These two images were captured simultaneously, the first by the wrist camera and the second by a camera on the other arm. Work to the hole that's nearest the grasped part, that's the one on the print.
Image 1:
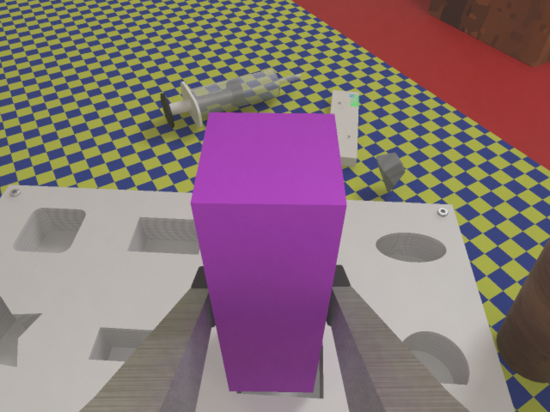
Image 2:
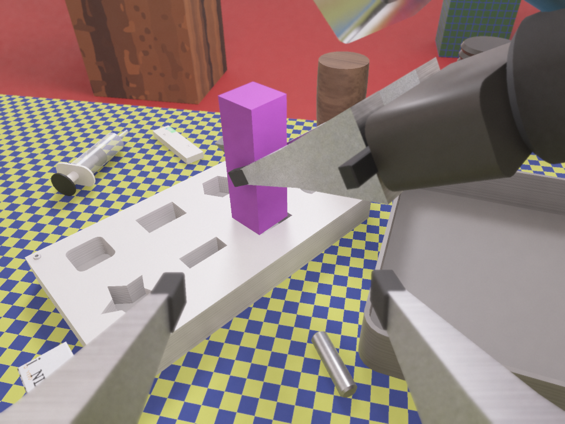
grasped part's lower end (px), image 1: (272, 351)
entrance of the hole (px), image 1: (282, 354)
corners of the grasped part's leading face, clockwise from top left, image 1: (235, 315), (309, 316), (313, 392), (229, 391)
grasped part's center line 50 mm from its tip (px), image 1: (271, 263)
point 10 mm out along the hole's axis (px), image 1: (282, 340)
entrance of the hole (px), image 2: (263, 215)
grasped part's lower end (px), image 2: (259, 216)
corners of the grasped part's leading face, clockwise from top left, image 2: (231, 217), (260, 199), (287, 215), (259, 235)
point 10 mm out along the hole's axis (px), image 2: (263, 203)
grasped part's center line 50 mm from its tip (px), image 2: (255, 151)
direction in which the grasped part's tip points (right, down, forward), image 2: [0.01, 0.78, 0.63]
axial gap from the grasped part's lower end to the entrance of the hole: 0.5 mm
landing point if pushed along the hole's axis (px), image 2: (259, 217)
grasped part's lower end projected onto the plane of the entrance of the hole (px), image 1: (272, 352)
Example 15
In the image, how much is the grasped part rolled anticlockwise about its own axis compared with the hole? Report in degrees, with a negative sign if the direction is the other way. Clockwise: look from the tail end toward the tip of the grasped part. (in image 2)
3
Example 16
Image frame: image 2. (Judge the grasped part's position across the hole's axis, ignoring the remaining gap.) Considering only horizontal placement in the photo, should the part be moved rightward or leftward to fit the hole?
It should be moved rightward.
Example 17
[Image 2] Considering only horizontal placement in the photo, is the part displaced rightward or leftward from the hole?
It's displaced leftward.
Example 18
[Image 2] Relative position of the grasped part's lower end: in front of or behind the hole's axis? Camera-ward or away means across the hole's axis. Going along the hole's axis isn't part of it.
in front
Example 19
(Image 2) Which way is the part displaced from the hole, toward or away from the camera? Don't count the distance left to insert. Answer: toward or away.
toward
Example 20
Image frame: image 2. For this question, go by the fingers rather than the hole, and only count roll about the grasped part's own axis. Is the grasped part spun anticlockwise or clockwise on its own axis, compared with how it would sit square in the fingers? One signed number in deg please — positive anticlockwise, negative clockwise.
-2
